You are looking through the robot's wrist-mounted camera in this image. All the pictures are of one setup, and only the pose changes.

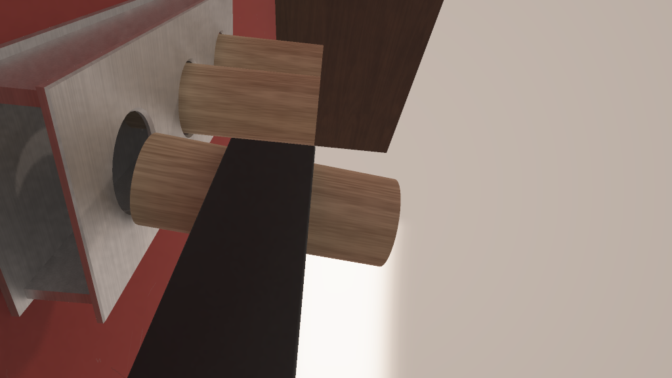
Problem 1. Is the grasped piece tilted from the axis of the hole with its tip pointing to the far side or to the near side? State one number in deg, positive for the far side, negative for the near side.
-3
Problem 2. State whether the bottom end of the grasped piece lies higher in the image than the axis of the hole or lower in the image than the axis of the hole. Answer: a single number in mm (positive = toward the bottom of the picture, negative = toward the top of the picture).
4
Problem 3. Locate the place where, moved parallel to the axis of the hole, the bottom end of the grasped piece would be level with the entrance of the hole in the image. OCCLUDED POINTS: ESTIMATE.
(138, 177)
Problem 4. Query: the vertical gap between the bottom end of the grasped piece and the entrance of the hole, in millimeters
3 mm

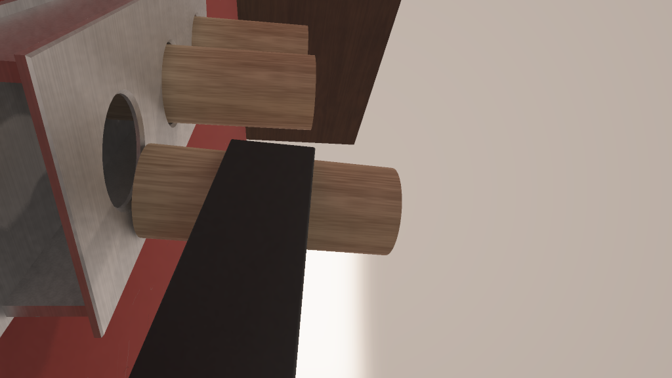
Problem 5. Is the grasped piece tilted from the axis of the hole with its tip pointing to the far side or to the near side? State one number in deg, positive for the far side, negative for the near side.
-1
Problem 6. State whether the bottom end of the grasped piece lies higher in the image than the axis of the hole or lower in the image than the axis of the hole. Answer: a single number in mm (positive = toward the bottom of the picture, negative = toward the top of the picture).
9
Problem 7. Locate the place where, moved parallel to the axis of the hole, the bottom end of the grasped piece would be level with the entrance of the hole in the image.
(143, 190)
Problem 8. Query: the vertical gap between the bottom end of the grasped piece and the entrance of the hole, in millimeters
1 mm

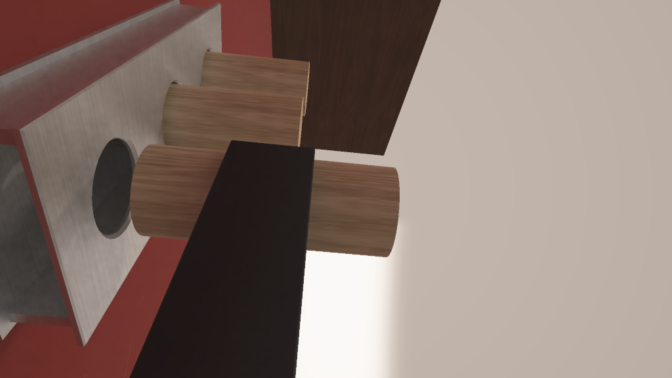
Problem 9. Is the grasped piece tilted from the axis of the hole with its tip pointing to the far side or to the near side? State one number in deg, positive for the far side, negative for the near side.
0
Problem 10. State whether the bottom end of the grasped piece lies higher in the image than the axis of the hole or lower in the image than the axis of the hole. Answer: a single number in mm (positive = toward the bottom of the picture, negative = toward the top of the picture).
0
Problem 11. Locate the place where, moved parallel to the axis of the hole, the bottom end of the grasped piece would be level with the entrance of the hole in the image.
(119, 187)
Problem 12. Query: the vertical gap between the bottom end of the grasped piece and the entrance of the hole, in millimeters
8 mm

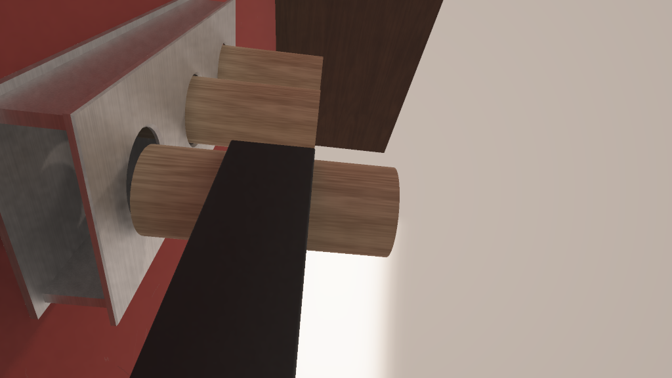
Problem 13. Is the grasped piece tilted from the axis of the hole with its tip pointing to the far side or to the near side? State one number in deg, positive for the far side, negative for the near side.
0
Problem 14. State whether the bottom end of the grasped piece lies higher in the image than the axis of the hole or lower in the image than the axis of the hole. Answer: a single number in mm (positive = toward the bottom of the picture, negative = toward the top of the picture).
4
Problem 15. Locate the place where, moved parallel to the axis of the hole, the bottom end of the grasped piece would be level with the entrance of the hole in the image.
(141, 189)
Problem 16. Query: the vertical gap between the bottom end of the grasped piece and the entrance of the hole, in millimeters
2 mm

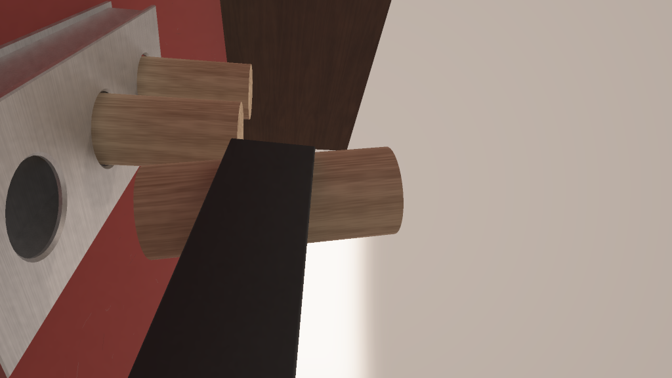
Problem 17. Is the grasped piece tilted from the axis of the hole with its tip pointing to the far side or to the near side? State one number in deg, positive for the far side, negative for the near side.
-1
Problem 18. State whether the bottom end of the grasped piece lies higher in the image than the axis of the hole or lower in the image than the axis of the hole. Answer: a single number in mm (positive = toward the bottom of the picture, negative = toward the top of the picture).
0
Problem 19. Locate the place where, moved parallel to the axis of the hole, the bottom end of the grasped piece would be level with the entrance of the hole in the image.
(40, 208)
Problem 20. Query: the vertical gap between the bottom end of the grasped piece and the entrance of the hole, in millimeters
25 mm

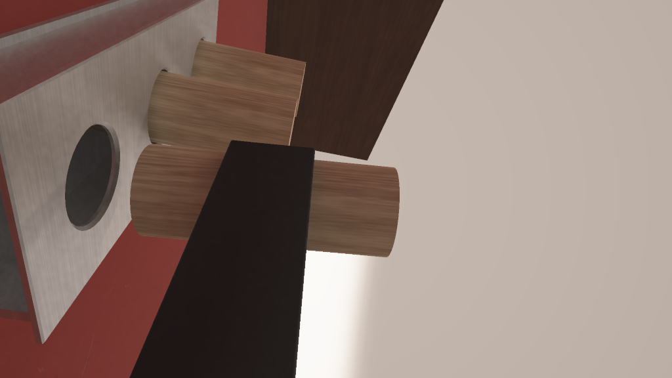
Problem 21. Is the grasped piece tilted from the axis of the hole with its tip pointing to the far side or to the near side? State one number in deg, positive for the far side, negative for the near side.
3
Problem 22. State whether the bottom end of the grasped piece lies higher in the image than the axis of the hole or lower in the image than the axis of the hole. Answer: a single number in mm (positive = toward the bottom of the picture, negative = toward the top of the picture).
1
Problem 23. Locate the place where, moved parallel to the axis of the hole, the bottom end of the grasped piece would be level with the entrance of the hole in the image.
(105, 182)
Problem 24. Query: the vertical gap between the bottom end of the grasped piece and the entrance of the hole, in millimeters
11 mm

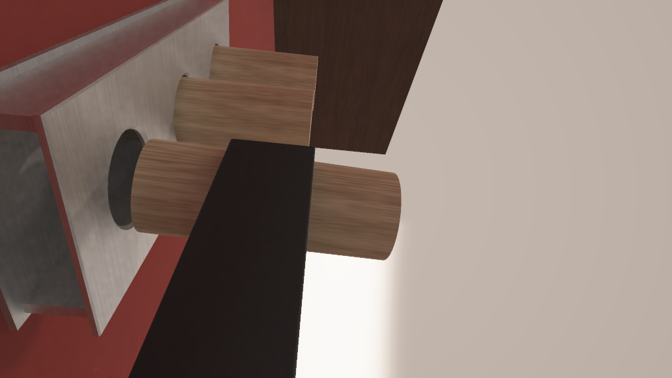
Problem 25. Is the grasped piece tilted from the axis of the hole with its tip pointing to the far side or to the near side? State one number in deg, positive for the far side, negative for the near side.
-5
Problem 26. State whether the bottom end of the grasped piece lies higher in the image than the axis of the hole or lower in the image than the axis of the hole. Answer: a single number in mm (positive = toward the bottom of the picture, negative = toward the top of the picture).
1
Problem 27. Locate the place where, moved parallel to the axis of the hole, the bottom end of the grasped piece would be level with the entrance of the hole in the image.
(129, 183)
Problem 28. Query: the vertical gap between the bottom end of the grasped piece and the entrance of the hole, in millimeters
5 mm

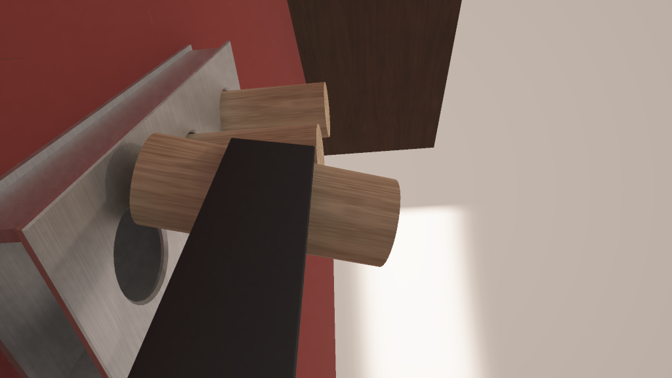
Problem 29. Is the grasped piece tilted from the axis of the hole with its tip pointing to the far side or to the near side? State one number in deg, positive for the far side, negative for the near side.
-11
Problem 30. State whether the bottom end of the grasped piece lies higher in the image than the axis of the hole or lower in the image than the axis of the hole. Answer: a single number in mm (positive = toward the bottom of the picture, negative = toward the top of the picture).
-18
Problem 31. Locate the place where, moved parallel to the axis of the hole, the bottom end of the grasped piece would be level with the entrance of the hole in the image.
(135, 179)
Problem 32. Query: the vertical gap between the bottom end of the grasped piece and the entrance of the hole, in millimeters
4 mm
